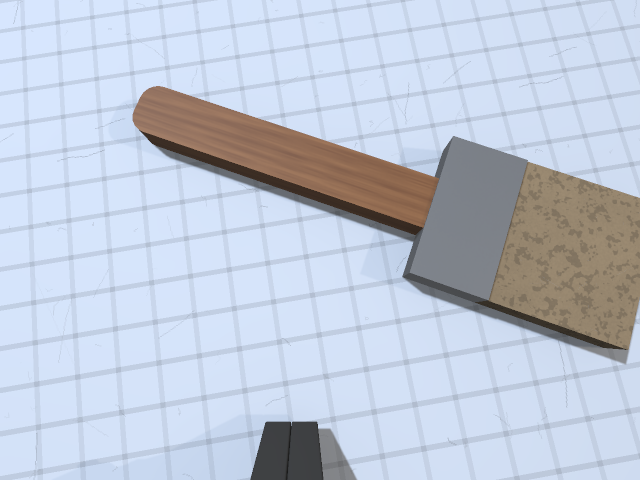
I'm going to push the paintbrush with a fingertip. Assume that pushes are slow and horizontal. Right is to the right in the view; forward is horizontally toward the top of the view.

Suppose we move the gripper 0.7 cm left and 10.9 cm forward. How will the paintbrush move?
It slides, and turns clockwise by about 20° (seen from above).

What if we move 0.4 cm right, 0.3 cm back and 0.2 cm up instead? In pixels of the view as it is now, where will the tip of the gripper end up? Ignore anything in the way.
[304, 445]
